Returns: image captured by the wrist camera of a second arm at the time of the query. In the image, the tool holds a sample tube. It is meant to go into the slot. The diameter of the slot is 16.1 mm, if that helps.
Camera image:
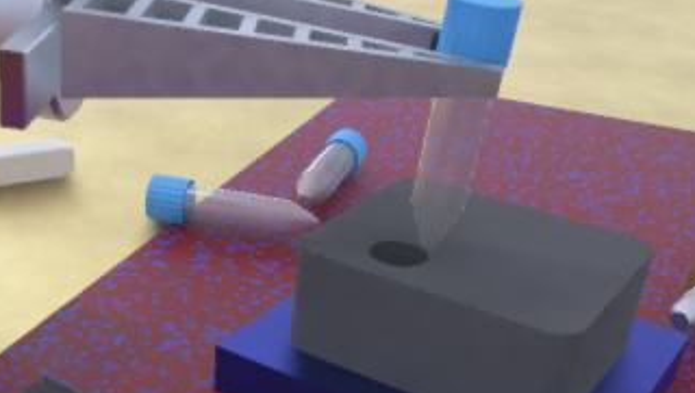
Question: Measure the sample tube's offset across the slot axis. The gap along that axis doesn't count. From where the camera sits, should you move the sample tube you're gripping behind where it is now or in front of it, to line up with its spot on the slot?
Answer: In front
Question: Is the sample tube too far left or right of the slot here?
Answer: right
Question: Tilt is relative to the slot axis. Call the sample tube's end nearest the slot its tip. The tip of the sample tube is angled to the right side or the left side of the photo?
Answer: It is angled to the left side.
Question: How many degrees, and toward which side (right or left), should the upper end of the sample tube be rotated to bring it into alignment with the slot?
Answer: 3° to the left
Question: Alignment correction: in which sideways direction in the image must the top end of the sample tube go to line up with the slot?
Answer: Left
